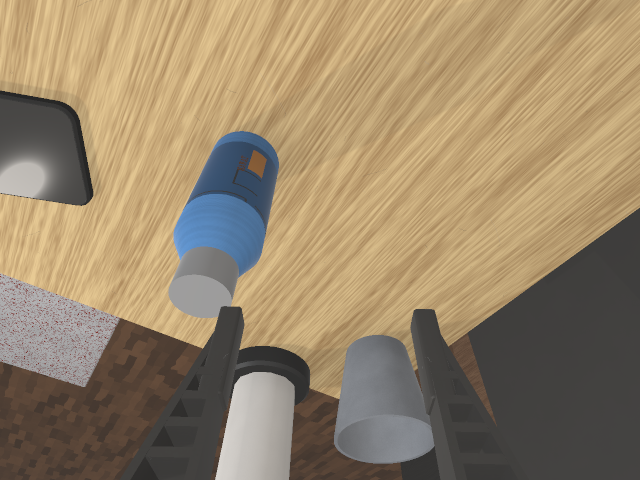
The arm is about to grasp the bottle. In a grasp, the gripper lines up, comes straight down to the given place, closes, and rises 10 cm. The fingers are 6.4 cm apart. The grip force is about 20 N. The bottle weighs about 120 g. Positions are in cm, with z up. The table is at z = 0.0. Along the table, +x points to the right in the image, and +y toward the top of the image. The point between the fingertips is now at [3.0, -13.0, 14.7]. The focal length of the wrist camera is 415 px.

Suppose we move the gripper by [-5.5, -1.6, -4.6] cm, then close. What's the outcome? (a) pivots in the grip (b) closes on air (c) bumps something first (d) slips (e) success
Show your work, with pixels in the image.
Open fingertips: [150, 263] and [279, 264]
Their height above the table: 10.0 cm
Way in: clear.
The fingers overlap it by 2.4 cm from their tips.
Width at the pads: 3.0 cm
Once gripped, the pads press on it about 25° from head-on.
Weight: about 120 g
Center of mass: [230, 207], 0.2 cm horizontally from the middle of where it's gripped
The pads can hold that.
Answer: e

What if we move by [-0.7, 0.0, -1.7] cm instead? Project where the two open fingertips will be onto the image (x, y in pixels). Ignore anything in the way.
[234, 283] and [388, 285]

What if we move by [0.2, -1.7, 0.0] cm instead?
[253, 343] and [410, 346]
